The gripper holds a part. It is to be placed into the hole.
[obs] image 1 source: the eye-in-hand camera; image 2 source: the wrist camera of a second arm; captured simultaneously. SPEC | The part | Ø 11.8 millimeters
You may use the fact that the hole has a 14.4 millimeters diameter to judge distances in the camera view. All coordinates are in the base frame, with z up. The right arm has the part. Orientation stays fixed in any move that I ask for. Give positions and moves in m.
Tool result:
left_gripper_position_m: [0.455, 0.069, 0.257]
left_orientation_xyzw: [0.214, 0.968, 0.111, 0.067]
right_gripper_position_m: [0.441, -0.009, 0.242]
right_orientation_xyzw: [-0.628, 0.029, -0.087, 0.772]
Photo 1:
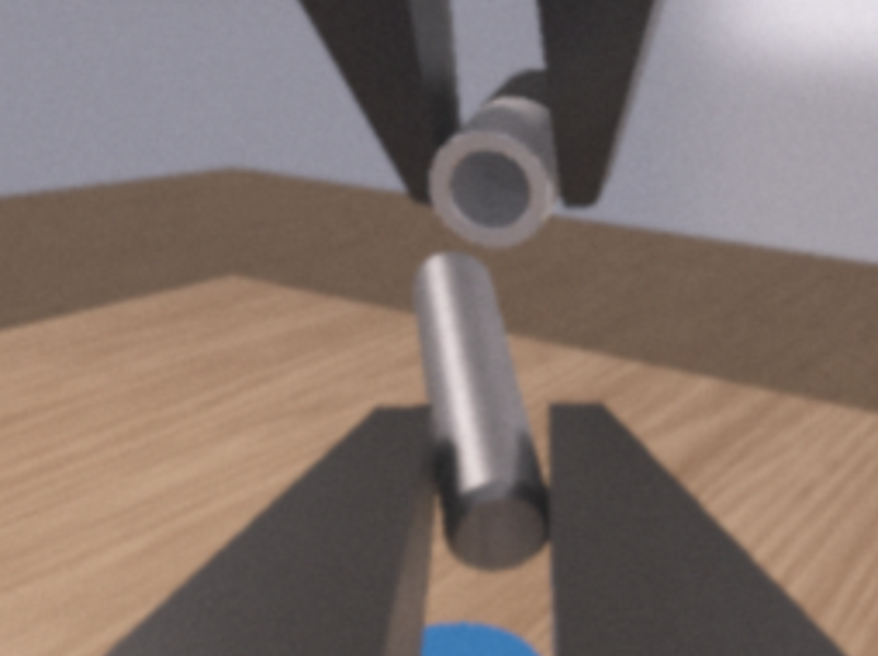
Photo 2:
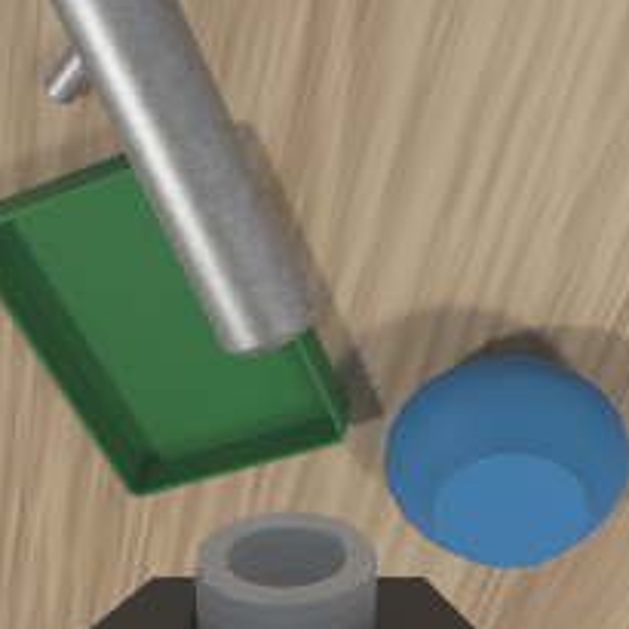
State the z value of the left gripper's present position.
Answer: 0.257 m
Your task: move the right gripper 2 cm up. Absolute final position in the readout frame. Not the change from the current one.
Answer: [0.441, -0.009, 0.262]
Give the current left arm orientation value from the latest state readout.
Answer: [0.214, 0.968, 0.111, 0.067]
